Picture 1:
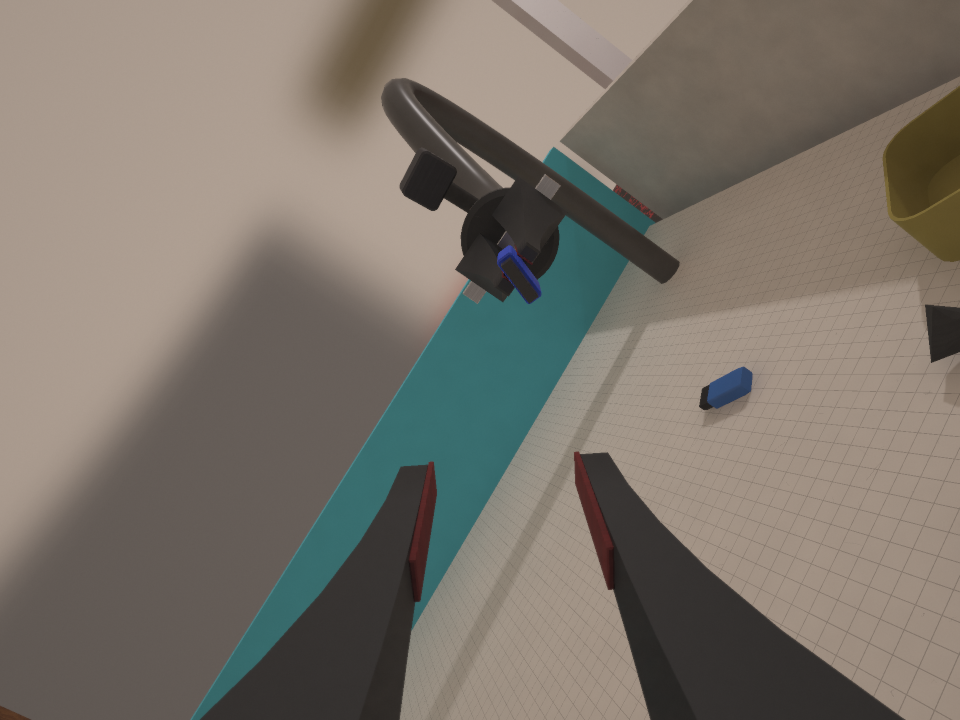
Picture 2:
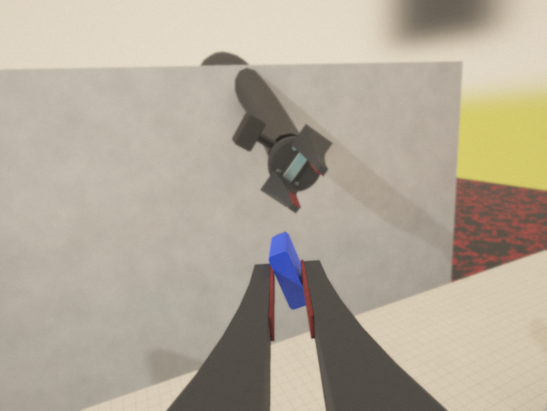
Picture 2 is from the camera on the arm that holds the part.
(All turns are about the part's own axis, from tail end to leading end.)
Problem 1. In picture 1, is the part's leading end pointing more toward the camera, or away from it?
toward

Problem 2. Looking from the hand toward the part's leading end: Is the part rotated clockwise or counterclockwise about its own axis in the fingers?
counterclockwise
